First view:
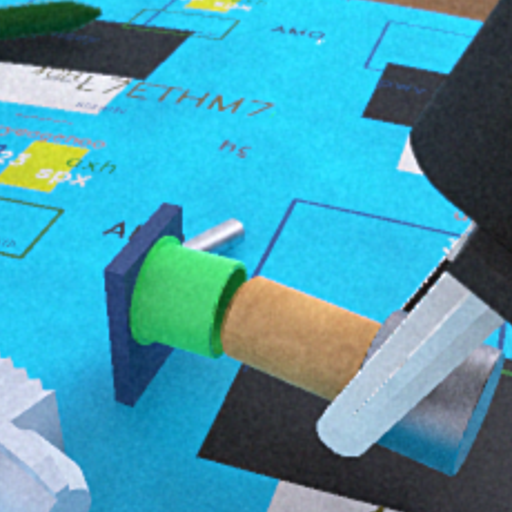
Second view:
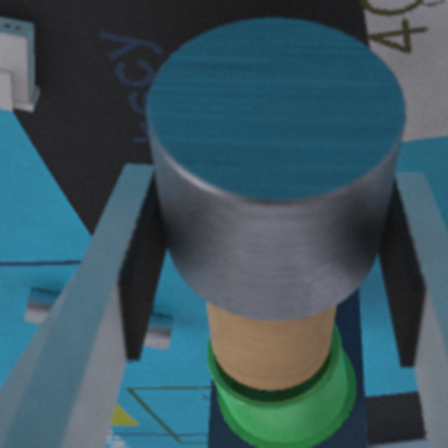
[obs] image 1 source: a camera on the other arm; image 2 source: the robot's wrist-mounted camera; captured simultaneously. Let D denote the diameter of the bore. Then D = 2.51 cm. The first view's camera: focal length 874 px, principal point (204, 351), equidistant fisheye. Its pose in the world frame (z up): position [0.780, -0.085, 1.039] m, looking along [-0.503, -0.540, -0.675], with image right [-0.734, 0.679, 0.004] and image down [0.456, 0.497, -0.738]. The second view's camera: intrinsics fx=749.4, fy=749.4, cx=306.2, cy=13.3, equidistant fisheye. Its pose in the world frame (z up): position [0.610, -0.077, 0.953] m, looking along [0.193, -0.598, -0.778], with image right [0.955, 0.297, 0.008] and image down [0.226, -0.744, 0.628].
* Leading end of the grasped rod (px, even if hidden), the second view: (270, 340)
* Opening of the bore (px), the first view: (229, 311)
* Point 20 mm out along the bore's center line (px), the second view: (258, 302)
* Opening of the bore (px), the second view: (272, 347)
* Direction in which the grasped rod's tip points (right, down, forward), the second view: [-0.05, 0.78, 0.63]
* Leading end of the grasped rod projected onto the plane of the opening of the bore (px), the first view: (229, 311)

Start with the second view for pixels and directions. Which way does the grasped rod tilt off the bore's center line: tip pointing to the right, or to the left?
Left
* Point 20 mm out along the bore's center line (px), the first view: (297, 330)
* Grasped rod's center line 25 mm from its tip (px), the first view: (319, 347)

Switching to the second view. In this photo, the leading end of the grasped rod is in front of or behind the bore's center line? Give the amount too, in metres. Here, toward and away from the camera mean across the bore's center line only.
0.000 m

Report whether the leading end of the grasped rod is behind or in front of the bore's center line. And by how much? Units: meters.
0.000 m
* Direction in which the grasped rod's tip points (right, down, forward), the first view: [-0.84, -0.37, 0.39]
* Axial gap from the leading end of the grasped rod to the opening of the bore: 0.003 m
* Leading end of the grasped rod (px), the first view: (239, 314)
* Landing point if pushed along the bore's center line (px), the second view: (272, 347)

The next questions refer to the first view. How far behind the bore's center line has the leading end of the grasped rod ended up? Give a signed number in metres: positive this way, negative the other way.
0.000
